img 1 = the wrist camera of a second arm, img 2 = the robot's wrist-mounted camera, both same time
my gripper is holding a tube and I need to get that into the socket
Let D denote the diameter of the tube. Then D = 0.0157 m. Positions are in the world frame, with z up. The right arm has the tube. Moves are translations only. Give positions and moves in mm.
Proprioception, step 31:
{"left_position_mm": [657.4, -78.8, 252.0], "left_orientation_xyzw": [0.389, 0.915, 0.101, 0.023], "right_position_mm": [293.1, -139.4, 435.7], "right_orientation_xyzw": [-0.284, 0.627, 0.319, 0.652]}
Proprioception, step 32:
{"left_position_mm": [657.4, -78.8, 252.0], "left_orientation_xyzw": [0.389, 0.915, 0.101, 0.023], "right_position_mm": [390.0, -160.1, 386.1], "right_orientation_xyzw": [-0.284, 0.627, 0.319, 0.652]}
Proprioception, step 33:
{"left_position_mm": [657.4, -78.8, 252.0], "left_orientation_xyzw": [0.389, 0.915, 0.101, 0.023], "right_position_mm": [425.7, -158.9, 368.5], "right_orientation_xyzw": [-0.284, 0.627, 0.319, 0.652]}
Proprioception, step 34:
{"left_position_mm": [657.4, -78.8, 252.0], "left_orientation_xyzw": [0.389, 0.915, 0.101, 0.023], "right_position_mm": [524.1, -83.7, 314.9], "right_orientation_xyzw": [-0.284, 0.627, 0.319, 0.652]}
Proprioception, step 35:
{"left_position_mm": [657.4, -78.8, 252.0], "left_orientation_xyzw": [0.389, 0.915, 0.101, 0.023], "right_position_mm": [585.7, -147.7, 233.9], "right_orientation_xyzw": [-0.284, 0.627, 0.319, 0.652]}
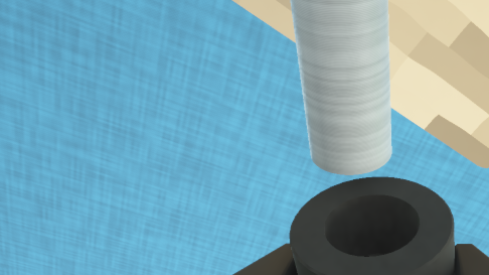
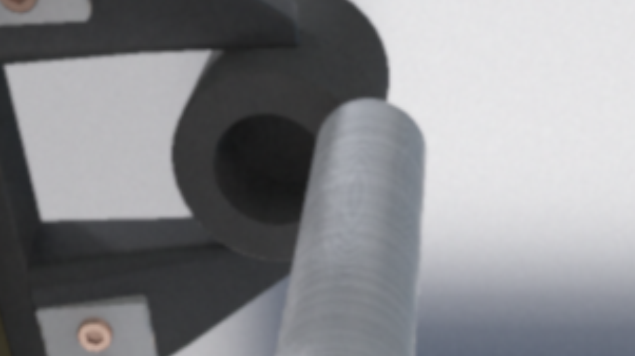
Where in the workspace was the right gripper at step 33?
[425.7, -158.9, 368.5]
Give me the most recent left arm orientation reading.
[0.389, 0.915, 0.101, 0.023]
